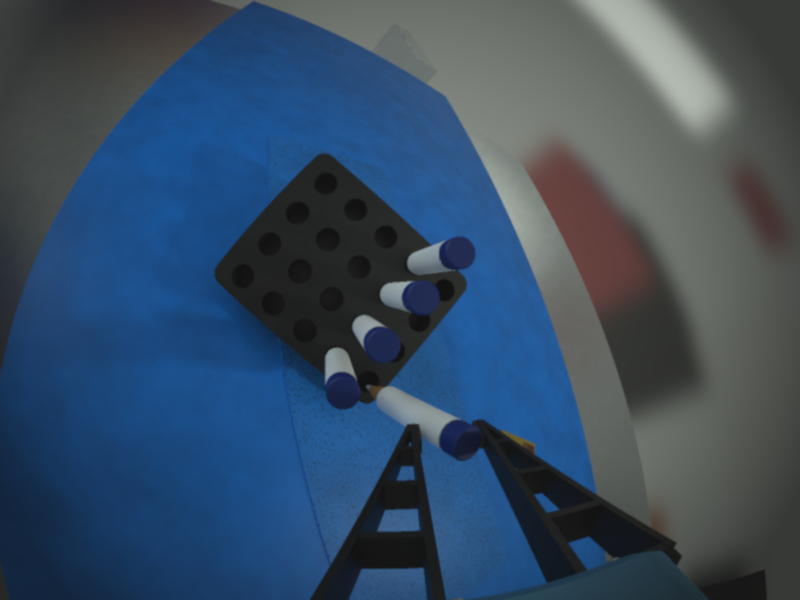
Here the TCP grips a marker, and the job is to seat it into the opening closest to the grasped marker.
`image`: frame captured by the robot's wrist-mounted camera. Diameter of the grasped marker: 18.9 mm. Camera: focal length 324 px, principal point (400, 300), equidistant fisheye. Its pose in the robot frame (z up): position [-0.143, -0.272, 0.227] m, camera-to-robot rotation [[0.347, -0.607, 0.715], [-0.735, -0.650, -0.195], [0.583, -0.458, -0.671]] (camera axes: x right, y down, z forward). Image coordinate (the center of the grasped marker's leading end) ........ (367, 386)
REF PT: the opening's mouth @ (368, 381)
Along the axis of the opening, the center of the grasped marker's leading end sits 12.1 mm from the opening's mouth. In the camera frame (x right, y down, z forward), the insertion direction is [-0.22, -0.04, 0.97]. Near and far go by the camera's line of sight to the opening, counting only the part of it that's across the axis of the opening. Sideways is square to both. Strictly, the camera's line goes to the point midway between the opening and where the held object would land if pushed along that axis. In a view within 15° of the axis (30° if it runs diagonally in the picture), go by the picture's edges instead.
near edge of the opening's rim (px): (363, 371)
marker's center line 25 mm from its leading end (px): (380, 394)
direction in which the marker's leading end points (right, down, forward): [-0.48, 0.00, 0.88]
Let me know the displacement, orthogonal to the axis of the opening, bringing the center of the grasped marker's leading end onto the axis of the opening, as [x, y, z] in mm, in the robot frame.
[1.2, -1.7, 1.0]
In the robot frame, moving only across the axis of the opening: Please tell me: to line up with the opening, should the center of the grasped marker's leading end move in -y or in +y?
-y
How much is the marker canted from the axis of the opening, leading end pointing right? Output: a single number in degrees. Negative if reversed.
-15.1
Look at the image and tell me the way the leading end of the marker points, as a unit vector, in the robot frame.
[0.46, 0.18, -0.87]
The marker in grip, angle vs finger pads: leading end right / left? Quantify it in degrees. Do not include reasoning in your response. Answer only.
27.5° left
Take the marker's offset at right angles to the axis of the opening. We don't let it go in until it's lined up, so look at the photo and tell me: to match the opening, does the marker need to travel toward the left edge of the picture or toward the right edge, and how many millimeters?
Toward the right edge, 2.1 mm
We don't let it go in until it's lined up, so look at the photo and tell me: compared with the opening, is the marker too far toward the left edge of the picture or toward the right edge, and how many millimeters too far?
Toward the left edge, 2.1 mm
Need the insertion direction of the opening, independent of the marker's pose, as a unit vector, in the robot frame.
[0.64, 0.00, -0.77]
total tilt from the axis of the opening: 15.7°
